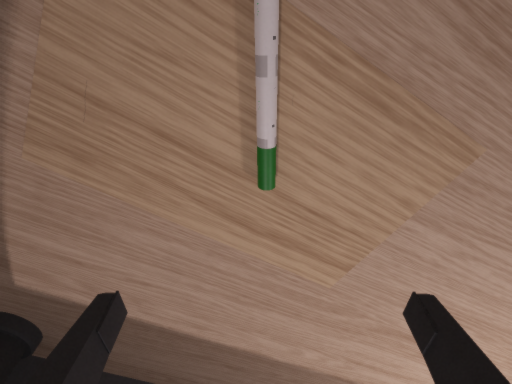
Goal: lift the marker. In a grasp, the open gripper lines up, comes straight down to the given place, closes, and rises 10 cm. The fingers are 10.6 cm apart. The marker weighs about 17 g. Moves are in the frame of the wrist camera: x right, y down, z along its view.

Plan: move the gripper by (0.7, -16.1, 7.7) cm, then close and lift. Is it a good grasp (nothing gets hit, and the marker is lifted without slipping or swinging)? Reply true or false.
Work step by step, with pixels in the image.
Open fingertips: (190, 7) and (353, 7)
Their height above the table: 0.6 cm
Way in: clear.
The fingers overlap it by 1.0 cm from their tips.
Width at the pads: 1.5 cm
Once gripped, the pads press on it head-on.
Weight: about 17 g
Center of mass: (266, 109), 6.6 cm horizontally from the middle of where it's gripped
The pads can hold that.
Answer: true
